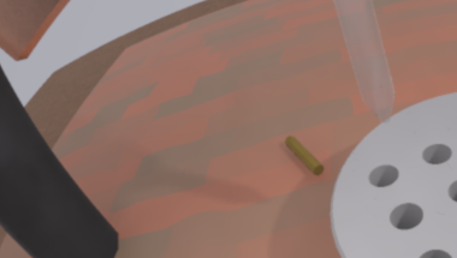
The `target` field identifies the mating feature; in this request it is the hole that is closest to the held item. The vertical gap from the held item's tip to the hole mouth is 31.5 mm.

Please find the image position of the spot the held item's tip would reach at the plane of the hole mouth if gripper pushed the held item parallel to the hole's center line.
[397, 168]
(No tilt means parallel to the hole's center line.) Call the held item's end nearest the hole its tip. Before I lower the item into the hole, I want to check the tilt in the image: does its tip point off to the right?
Yes
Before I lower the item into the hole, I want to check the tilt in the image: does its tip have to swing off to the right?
No
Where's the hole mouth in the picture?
[383, 175]
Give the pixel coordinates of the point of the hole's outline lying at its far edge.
[381, 165]
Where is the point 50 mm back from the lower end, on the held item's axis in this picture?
[358, 22]
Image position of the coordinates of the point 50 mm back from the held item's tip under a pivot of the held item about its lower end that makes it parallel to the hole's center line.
[364, 25]
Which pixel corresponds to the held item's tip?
[386, 121]
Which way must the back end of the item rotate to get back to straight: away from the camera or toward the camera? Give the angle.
Toward the camera, 7°
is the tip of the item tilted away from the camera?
no
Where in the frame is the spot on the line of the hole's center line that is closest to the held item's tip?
[370, 129]
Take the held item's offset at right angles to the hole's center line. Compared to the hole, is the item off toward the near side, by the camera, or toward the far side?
Toward the far side, 3.0 mm.
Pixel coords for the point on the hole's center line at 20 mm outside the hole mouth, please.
[375, 147]
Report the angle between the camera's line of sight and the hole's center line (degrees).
46 degrees
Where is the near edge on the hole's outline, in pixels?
[386, 186]
